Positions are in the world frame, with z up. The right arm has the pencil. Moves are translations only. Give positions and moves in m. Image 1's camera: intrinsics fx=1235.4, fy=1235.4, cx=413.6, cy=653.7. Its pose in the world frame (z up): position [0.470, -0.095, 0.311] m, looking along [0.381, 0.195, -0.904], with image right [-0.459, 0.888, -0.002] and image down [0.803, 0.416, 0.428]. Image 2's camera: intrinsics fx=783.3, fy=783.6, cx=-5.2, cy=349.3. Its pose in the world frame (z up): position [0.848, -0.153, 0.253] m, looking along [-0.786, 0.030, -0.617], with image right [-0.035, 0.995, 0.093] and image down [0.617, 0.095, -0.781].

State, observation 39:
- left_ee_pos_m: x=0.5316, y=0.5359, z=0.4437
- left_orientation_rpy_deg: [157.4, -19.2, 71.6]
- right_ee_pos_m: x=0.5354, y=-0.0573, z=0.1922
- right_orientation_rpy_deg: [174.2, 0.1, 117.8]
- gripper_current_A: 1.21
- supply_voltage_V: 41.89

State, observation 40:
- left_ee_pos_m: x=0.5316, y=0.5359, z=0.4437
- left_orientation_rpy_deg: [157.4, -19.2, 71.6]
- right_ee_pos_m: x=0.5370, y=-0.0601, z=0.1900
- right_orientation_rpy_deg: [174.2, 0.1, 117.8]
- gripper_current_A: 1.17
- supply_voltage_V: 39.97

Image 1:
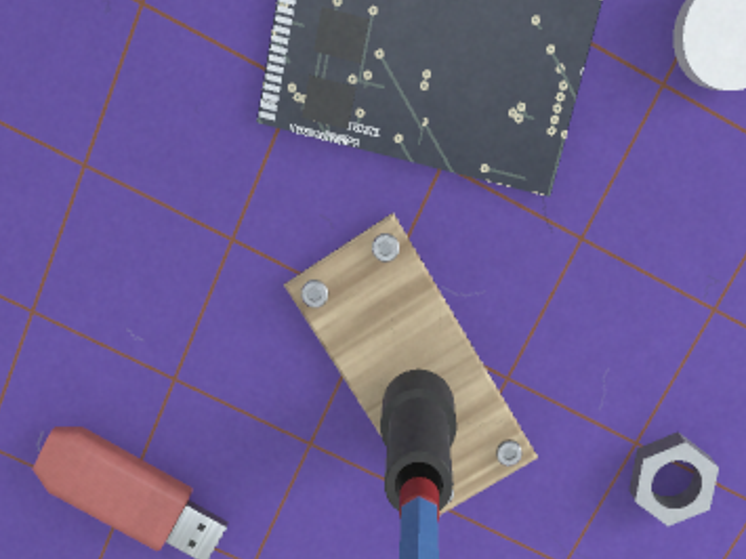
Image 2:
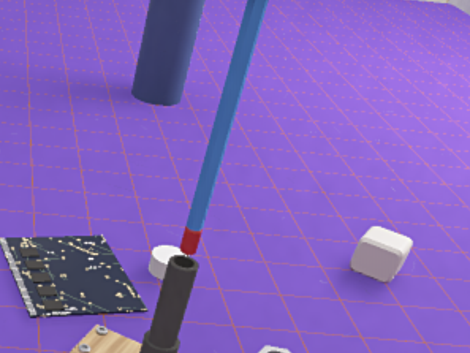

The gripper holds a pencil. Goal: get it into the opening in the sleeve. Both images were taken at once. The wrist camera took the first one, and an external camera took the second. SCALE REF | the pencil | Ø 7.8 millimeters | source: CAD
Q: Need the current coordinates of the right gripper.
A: x=0.5370, y=-0.0601, z=0.1900
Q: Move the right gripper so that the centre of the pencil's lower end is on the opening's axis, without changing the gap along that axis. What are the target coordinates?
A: x=0.5369, y=-0.0603, z=0.1900
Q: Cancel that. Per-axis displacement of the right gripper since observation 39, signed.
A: x=0.0016, y=-0.0028, z=-0.0022
